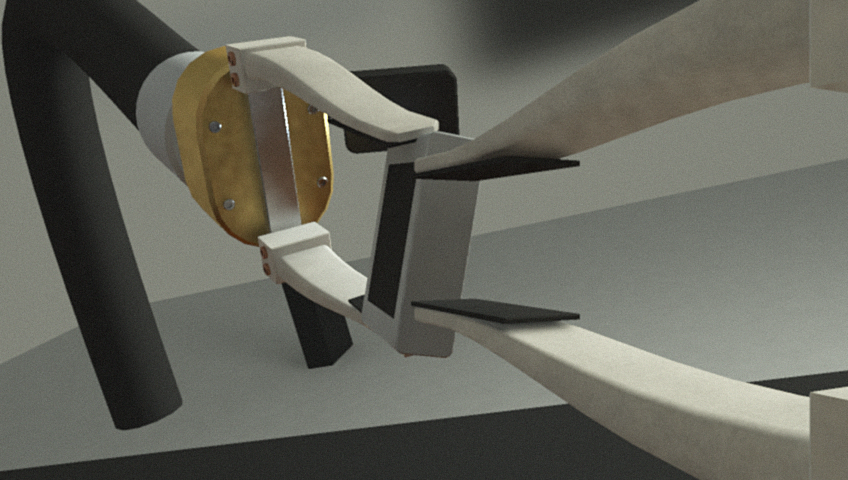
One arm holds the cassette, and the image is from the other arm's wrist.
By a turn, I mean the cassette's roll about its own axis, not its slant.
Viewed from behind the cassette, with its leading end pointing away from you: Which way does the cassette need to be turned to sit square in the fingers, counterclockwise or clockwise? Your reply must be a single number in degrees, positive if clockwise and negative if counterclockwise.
+19

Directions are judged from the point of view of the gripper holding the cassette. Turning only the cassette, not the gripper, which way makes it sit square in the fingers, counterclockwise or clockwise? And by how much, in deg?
19° clockwise

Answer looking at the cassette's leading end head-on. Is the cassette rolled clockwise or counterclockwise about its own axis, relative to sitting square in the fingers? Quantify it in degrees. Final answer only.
19° clockwise
